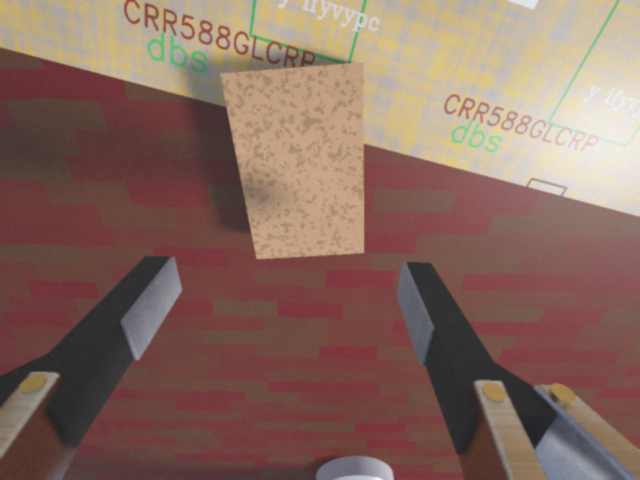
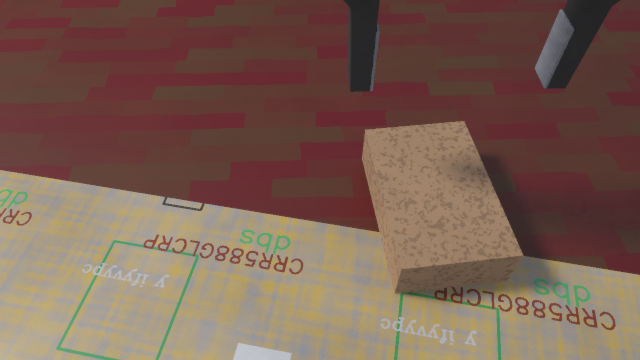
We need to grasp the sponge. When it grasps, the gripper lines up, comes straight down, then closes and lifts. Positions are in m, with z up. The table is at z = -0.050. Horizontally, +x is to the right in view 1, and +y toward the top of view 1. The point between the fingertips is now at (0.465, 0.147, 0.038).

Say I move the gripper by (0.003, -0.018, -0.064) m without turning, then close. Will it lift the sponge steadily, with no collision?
Yes.
